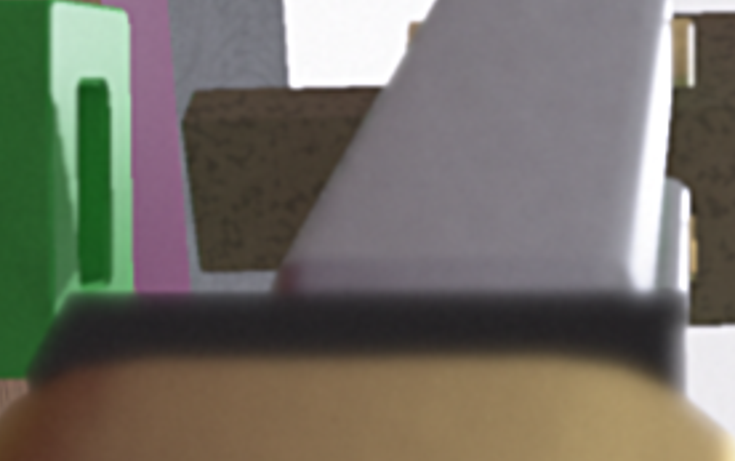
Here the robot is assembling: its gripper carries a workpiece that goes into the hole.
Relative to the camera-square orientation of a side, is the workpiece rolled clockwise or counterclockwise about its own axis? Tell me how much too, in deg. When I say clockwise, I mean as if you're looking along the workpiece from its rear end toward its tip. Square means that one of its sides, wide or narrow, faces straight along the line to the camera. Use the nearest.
26° counterclockwise

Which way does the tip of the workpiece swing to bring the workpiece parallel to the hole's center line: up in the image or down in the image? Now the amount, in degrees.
2° up

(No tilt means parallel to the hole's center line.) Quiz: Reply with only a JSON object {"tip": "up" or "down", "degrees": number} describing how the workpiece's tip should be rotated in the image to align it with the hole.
{"tip": "up", "degrees": 2}

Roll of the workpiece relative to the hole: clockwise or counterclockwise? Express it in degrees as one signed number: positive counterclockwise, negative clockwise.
24

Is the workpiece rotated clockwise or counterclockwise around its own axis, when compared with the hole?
counterclockwise

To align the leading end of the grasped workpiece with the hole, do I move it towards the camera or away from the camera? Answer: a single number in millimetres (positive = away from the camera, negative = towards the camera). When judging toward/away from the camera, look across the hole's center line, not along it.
-5

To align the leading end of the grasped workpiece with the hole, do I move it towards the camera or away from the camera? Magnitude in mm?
5 mm towards

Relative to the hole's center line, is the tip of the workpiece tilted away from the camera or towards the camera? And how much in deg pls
3° towards

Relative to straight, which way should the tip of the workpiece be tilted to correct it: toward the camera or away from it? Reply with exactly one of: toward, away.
away
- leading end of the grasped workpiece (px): (196, 181)
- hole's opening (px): (95, 184)
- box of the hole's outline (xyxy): [77, 83, 112, 288]
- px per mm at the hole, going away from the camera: 3.3

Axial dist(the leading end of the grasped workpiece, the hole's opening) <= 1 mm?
no
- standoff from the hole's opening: 8 mm
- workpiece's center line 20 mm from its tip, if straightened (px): (413, 180)
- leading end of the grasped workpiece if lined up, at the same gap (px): (181, 184)
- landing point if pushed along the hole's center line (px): (111, 182)
